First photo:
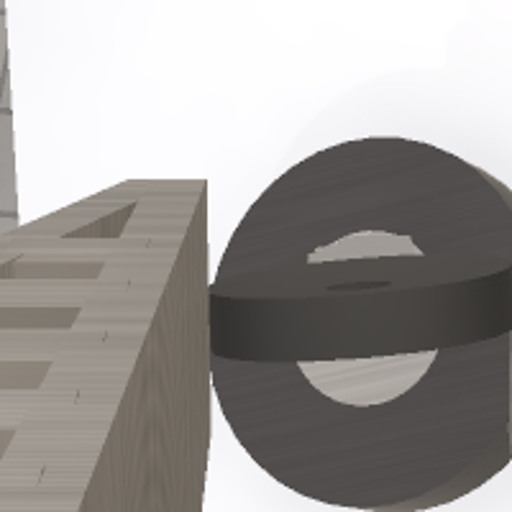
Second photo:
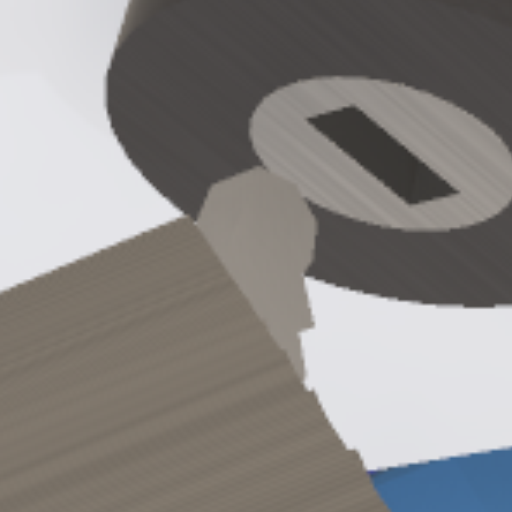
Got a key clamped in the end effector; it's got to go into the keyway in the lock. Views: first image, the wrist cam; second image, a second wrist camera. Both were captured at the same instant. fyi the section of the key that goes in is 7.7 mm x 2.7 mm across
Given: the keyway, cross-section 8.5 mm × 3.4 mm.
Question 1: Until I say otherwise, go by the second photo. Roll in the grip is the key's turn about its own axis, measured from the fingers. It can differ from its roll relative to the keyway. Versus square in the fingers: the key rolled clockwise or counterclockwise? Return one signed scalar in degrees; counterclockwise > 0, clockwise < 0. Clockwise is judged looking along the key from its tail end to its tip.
5

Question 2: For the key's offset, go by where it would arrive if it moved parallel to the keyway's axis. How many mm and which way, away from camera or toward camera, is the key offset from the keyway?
1.8 mm away from the camera.

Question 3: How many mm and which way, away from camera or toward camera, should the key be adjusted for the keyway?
1.8 mm toward the camera.

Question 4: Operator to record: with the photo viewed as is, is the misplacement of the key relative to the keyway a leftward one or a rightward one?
Leftward

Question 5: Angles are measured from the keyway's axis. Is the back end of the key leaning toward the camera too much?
Yes

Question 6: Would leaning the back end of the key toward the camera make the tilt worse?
Yes

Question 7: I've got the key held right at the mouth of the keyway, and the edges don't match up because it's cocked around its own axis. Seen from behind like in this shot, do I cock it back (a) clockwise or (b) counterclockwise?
b

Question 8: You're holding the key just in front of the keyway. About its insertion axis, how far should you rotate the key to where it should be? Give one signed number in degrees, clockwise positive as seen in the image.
-7°

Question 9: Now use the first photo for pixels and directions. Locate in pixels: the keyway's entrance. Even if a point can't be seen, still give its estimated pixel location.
(366, 317)

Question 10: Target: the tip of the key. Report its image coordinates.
(360, 253)

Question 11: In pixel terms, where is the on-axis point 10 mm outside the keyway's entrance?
(307, 297)

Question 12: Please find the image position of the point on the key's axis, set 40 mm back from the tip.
(361, 325)

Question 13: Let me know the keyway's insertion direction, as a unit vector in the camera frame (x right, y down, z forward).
[0.44, 0.30, 0.85]

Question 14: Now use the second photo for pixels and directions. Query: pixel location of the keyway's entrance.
(382, 155)

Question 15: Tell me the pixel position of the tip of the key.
(282, 212)

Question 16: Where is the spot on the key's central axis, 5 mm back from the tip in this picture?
(264, 261)

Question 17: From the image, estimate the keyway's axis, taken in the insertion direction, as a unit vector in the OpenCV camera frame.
[0.26, -0.73, 0.63]

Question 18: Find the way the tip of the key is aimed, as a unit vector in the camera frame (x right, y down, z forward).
[0.24, -0.29, 0.93]

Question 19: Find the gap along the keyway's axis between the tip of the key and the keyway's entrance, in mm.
3.6 mm

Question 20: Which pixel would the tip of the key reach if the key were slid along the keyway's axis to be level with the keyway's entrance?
(297, 152)

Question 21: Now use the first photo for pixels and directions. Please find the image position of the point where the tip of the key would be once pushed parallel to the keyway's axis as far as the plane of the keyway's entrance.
(380, 260)
